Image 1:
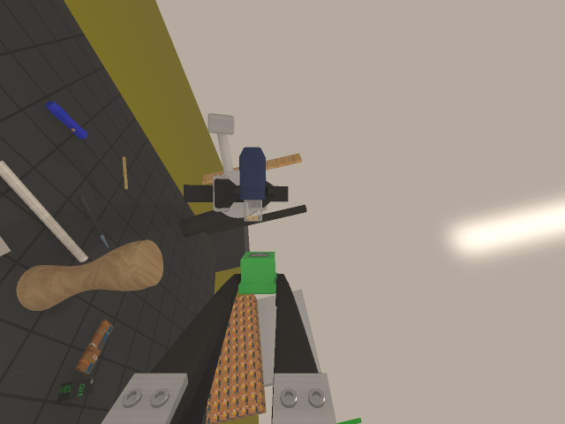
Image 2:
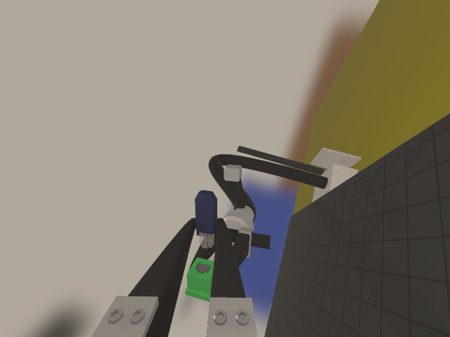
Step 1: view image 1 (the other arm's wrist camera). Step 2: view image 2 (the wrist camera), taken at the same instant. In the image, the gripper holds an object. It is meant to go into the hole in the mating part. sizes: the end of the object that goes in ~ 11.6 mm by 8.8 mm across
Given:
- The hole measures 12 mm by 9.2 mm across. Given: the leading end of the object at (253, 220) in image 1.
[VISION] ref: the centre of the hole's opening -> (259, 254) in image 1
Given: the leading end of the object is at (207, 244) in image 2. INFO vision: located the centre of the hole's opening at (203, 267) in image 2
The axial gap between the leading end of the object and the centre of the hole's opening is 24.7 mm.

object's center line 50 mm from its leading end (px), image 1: (252, 148)
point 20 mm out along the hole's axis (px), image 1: (258, 227)
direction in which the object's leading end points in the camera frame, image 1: [0.00, 1.00, 0.06]
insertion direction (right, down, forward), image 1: [0.00, 1.00, 0.06]
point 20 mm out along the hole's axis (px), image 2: (202, 249)
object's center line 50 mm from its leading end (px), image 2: (205, 192)
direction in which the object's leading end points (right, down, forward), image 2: [-0.01, 0.97, 0.25]
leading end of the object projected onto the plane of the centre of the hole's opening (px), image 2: (207, 267)
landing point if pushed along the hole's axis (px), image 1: (253, 255)
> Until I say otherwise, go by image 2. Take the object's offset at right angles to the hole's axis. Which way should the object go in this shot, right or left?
It should go left.
